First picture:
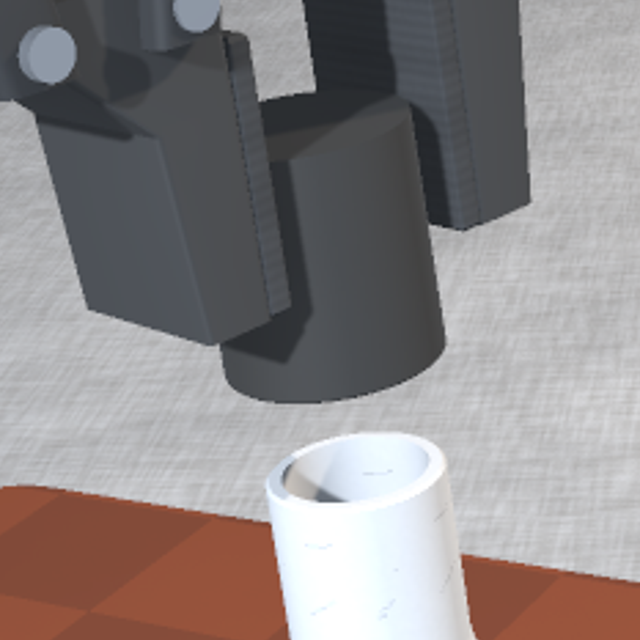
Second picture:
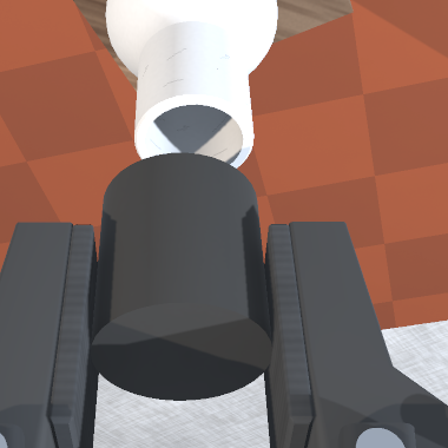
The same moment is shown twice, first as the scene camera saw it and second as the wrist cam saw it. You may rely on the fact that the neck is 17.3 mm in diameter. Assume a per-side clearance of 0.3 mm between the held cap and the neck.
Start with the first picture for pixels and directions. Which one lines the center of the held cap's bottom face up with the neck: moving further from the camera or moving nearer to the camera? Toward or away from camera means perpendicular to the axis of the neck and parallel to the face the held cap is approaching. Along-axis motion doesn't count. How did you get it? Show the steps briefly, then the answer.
The first picture: leading end at [335, 359], neck at [355, 469]
The second picture: leading end at [180, 206], neck at [194, 142]
Let g be the gap along the axis, d the offset away from the first picture's camera, and s the offset to the right in the first picture
s ≈ -0.2 mm
In the first picture it looks 10.5 mm out along the axis: 0.91 g + 0.41 d = 10.5
In the second picture it looks -2.1 mm across the axis (right is positive): -0.64 d - 0.77 s = -2.1
Solving: g = 10.0 mm, d = 3.5 mm
=> nearer

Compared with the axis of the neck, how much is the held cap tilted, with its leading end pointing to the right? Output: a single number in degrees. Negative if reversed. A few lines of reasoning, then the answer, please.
Leading end at [335, 359]
20 mm back along its center line: [302, 160]
If it were straight, that would be at [304, 160]
The difference has a component of 2.1 px to the left
At about 10.74 px/mm, that's 2.1 / 10.74 = 0.2 mm
Its tail end leans asin(0.2 / 20) = 1° that way, so its leading end points to the right
=> 1

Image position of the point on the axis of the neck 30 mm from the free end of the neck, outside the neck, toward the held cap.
[308, 169]

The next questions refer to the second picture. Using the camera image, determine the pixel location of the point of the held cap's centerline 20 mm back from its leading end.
[181, 330]

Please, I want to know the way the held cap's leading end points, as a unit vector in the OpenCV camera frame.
[-0.01, -0.70, 0.71]

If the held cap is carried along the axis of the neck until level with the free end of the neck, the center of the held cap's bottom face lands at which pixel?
[180, 156]

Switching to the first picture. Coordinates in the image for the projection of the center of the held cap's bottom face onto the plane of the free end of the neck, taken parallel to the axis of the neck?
[350, 454]

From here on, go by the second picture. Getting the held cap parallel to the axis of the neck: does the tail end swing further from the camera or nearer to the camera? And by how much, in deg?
0°

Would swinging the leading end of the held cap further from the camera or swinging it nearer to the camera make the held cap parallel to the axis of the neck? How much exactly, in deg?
0°
